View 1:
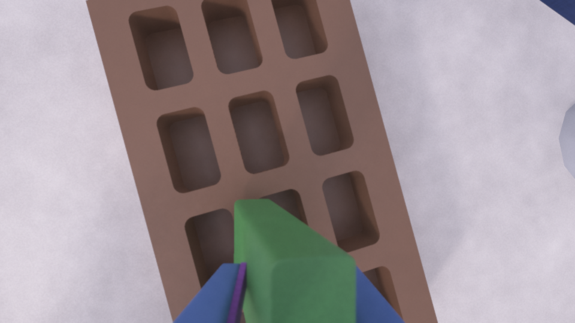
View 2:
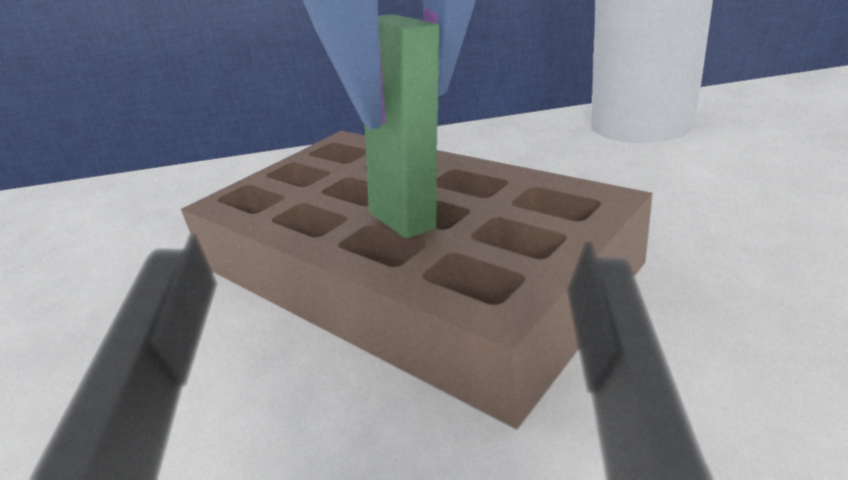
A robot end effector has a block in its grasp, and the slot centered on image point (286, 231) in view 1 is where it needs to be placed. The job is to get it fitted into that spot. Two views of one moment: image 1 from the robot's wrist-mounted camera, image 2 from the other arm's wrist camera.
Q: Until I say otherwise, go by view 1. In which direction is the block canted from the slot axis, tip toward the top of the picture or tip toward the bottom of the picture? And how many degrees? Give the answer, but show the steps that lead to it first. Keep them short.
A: Tip at (253, 234)
50 mm back along its center line: (278, 279)
If it were straight, that would be at (255, 273)
The difference has a component of 7.6 px toward the bottom of the picture
At about 3.8 px/mm, that's 7.6 / 3.8 = 2.0 mm
Its back end leans asin(2.0 / 50) = 2° that way, so its tip points toward the top of the picture
=> 2° up
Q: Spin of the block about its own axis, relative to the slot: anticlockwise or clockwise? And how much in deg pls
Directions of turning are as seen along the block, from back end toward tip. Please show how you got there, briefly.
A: Across its tip, its midline runs from (234, 235) to (271, 233)
Matched to the slot, that would run from (234, 240) to (271, 228)
So it's rolled about 15° clockwise
=> 15° clockwise
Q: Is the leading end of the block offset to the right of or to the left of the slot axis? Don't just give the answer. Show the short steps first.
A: Tip at (253, 234), slot at (286, 231)
Gap along the axis ≈ 2.4 mm
Pushed straight in, it lands at (253, 233)
Its miss has a component of 33.0 px to the left
Scale that way ≈ 2.29 px/mm
Offset = 33.0 / 2.29 = 14.4 mm
=> Left
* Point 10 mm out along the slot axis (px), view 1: (289, 235)
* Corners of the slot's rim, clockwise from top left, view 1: (253, 199), (297, 186), (318, 262), (274, 276)
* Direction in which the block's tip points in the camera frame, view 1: [-0.25, 0.00, 0.97]
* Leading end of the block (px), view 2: (401, 219)
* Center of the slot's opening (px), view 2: (428, 211)
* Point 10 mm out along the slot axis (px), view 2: (425, 191)
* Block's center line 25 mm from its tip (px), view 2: (400, 164)
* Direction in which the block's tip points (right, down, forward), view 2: [0.00, 0.87, 0.49]
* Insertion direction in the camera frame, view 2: [0.12, 0.85, 0.52]
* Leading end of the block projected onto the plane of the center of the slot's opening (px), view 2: (402, 224)
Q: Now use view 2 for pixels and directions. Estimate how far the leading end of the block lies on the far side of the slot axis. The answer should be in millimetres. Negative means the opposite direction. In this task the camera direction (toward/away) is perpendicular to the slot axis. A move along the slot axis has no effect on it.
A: -8.0
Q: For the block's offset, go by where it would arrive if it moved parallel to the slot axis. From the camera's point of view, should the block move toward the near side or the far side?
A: Toward the far side.
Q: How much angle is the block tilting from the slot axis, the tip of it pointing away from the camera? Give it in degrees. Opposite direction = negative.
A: -2
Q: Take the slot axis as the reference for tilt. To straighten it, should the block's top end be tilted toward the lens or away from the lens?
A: Toward the lens, 2 degrees.
